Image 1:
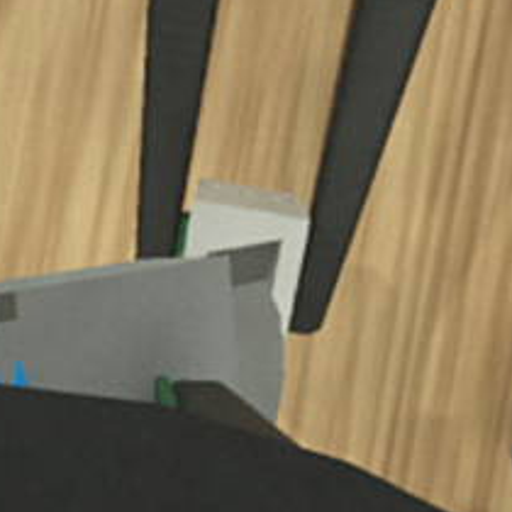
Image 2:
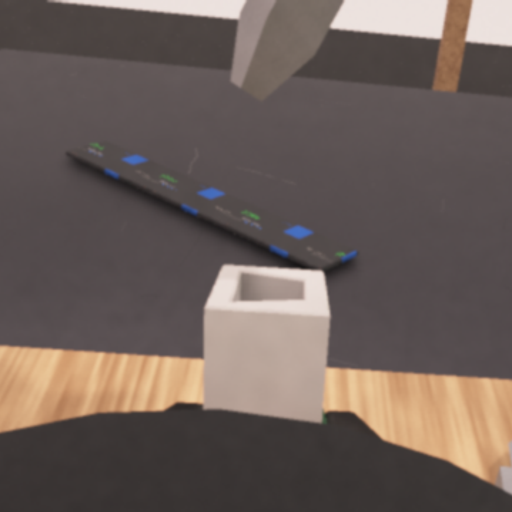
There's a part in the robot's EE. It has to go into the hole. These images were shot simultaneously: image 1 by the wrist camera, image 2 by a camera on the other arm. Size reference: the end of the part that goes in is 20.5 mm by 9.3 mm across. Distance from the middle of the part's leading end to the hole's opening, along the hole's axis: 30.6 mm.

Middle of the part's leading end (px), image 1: [270, 346]
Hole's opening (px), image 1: [233, 304]
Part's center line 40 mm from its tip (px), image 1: [122, 391]
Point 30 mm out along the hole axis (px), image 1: [234, 343]
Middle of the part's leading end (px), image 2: [246, 91]
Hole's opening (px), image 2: [270, 286]
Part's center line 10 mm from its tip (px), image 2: [279, 31]
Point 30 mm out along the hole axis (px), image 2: [279, 98]
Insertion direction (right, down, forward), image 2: [-0.07, 0.92, 0.39]
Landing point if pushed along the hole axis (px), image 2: [240, 285]
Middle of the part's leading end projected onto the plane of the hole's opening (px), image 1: [264, 306]
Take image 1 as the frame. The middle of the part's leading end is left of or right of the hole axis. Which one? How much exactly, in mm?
Right, 5 mm
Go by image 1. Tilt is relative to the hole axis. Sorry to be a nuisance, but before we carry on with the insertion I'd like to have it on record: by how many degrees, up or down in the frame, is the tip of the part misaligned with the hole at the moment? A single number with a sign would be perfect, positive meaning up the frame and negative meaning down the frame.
-3°
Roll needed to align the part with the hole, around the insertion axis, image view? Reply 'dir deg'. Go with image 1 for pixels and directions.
cw 16
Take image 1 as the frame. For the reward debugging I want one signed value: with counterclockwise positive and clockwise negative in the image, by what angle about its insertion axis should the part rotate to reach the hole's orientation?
-16°
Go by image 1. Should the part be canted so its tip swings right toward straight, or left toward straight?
Left
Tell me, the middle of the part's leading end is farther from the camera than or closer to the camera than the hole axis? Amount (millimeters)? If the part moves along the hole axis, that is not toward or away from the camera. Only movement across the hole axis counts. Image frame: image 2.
0 mm
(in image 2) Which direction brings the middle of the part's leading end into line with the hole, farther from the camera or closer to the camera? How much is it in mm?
0 mm
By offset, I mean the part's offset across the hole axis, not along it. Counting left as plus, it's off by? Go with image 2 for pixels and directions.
5 mm
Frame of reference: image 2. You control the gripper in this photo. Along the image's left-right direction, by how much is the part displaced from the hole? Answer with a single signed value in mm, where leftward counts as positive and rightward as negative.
+5 mm
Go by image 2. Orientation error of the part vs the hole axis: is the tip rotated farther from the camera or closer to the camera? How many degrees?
Closer, 1 deg
